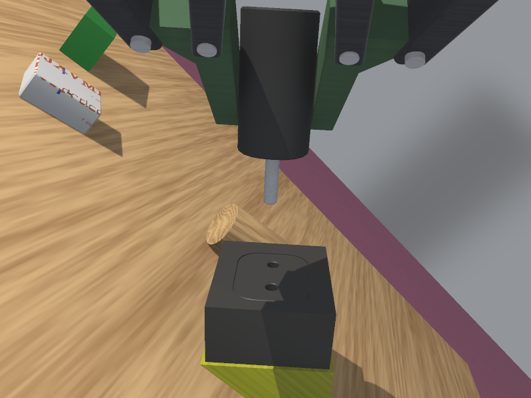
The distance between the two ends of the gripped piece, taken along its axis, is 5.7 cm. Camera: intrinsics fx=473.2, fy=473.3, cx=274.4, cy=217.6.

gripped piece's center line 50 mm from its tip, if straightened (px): (279, 35)
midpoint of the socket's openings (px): (272, 275)
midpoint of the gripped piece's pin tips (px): (270, 192)
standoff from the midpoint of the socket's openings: 48.3 mm
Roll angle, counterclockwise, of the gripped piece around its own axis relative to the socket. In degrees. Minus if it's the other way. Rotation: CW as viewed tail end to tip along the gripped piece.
1
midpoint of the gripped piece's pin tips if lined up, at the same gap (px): (278, 168)
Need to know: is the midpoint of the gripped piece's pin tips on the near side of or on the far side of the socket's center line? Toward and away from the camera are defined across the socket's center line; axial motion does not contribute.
near side
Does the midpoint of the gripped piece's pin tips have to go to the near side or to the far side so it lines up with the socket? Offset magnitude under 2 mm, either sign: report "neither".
far side
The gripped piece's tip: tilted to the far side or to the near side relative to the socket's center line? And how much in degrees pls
0°
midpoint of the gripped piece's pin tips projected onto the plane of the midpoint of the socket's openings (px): (264, 310)
